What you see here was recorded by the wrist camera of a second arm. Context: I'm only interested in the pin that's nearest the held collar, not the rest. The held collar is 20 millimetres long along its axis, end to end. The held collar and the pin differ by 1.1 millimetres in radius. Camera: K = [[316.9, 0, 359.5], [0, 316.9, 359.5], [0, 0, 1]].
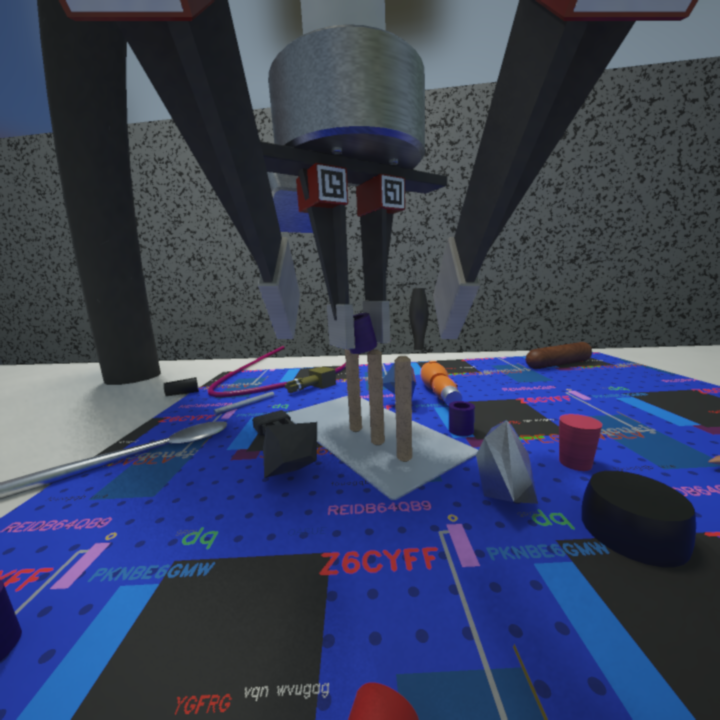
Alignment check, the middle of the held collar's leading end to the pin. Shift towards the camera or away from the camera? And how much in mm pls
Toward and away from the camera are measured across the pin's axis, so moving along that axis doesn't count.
Hard to tell from this view: probably between 1 mm away and 15 mm away. I'd look again from closer, or from another side.
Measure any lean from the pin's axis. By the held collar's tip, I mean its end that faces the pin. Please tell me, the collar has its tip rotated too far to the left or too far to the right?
Too far to the right.
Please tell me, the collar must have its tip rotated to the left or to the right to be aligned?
To the left.
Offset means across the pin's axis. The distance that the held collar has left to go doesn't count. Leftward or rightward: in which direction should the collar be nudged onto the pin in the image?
Rightward
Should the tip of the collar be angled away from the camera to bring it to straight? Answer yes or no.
no
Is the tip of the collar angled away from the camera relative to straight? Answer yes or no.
yes
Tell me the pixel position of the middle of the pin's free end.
[374, 350]
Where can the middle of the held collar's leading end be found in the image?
[363, 348]
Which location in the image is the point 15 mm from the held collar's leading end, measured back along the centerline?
[357, 325]
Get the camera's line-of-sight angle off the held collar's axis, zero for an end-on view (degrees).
72°
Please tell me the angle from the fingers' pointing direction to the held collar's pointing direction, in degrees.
15°
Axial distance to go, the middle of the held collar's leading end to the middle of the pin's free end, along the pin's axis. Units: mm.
2 mm
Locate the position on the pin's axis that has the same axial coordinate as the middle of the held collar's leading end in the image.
[374, 346]
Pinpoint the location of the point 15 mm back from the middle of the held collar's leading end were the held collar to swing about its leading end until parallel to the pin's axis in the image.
[362, 324]
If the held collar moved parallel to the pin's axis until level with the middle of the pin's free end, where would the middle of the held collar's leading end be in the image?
[364, 351]
